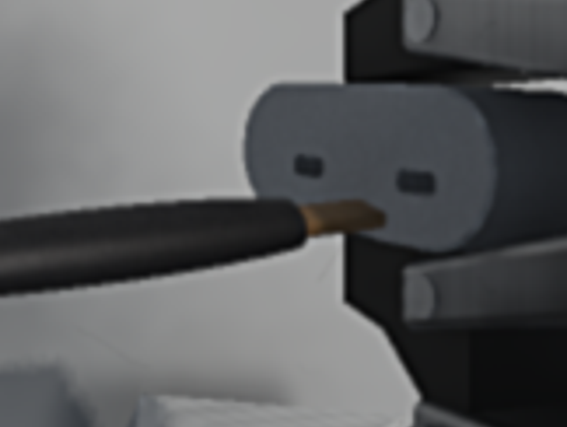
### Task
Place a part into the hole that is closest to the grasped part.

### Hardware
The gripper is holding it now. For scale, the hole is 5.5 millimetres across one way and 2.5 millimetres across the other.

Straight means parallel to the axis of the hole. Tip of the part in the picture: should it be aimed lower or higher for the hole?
lower
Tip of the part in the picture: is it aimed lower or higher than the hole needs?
higher
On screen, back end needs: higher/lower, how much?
Higher, 4°
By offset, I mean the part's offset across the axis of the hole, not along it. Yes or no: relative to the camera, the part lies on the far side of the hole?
Yes
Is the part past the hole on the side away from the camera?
Yes
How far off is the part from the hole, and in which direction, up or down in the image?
2.8 mm down
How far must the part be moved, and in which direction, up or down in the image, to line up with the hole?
2.8 mm up
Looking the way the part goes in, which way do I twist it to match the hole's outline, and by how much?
Counterclockwise, 12°
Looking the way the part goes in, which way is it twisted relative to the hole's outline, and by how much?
Clockwise, 12°
